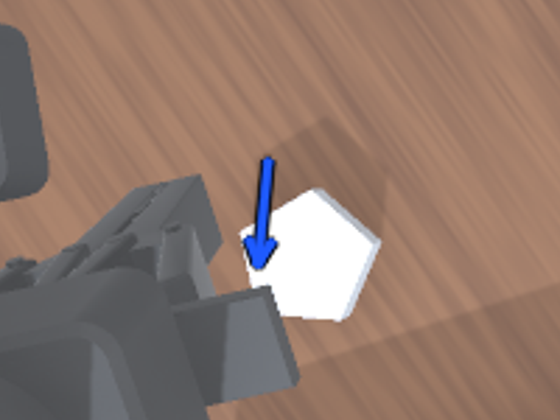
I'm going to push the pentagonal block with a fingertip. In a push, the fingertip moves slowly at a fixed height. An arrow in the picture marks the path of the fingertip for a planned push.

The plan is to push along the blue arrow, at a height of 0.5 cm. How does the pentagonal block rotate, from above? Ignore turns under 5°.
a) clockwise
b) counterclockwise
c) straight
b
